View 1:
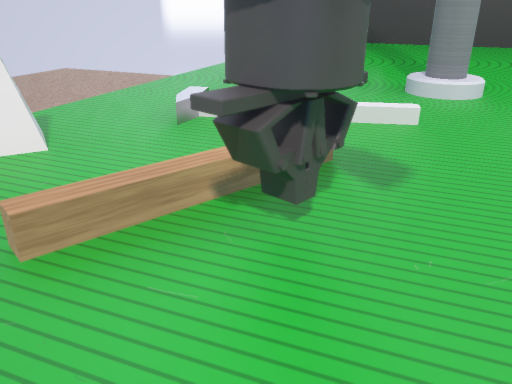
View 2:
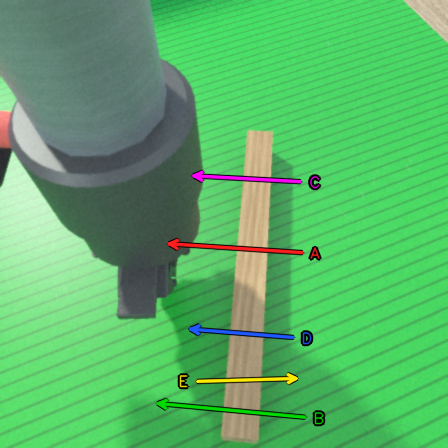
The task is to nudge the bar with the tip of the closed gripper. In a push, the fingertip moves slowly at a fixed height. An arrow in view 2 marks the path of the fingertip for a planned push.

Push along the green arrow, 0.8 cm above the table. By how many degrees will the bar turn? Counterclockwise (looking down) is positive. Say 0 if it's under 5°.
-29
